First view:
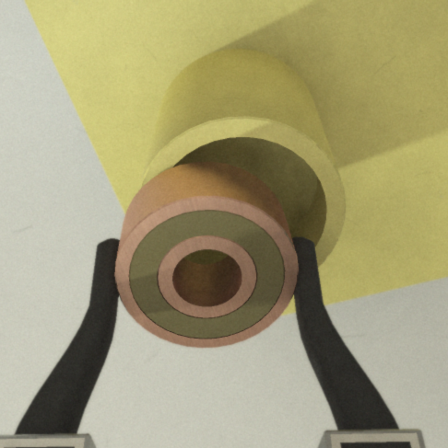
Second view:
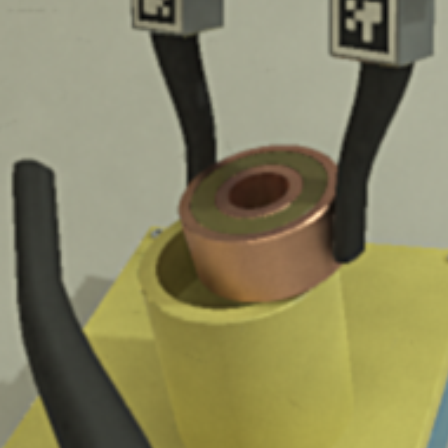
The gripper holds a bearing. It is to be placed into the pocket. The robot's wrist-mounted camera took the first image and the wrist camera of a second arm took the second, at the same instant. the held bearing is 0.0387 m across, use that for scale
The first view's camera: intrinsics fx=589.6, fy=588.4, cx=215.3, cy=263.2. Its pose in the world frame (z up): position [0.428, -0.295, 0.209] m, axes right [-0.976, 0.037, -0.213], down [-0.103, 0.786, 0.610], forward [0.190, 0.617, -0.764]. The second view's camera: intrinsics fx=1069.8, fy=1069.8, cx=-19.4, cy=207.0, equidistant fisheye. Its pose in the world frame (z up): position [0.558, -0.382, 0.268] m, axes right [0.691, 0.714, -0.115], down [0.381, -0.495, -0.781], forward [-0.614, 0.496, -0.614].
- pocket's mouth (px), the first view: (240, 217)
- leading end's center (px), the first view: (205, 238)
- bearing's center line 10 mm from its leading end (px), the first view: (206, 261)
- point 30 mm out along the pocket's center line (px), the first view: (244, 297)
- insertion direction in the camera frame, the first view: [0.01, -0.57, 0.82]
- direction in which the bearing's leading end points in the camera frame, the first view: [-0.04, -0.54, 0.84]
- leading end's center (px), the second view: (274, 248)
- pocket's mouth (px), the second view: (235, 255)
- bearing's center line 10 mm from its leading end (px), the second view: (265, 215)
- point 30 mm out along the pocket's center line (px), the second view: (213, 150)
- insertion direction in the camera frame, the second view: [0.29, 0.81, 0.50]
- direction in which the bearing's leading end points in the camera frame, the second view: [0.35, 0.80, 0.48]
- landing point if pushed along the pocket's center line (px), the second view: (274, 253)
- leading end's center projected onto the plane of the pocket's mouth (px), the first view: (205, 235)

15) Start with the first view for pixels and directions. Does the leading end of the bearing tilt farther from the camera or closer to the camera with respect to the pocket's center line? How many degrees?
2° farther

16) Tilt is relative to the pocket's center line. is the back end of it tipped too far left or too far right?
right

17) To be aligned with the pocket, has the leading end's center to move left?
no

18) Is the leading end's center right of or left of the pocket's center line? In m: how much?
0.0083 m left

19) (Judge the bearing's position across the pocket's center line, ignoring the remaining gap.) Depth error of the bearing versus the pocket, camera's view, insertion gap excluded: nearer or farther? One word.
farther

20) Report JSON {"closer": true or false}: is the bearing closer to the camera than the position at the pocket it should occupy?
{"closer": false}
